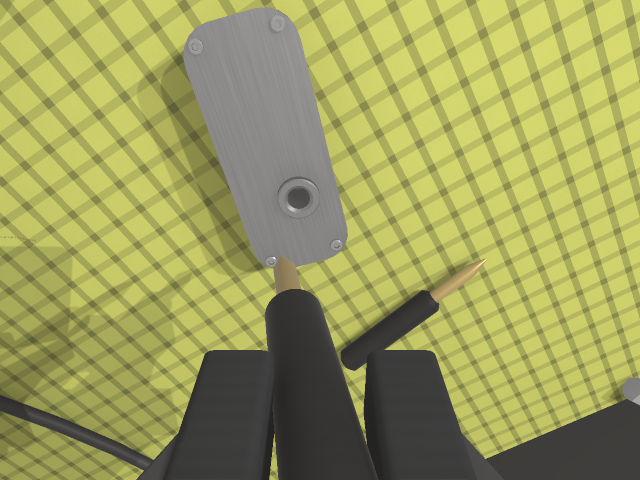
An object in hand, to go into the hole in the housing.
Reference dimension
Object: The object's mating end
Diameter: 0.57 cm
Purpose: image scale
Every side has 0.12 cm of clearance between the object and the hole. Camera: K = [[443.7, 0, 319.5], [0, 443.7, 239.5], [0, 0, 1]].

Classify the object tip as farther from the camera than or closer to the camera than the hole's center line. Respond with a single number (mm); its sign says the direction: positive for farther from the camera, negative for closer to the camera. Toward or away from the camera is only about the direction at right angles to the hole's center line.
0
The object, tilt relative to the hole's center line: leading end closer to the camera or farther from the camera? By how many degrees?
Farther, 7 degrees
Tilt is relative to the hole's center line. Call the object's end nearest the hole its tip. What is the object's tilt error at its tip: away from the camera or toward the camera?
The tip is off by 7° away from the camera.
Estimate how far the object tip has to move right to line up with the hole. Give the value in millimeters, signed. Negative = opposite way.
6
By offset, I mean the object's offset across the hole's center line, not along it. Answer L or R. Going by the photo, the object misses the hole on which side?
L
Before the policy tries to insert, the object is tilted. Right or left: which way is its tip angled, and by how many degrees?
Left, 5 degrees
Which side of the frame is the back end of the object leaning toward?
Right
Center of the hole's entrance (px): [298, 199]
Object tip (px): [282, 257]
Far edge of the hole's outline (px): [299, 210]
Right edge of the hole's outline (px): [310, 199]
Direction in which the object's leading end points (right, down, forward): [-0.16, -0.35, 0.92]
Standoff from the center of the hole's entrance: 40 mm
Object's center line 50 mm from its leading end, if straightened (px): [280, 400]
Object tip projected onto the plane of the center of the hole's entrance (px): [282, 200]
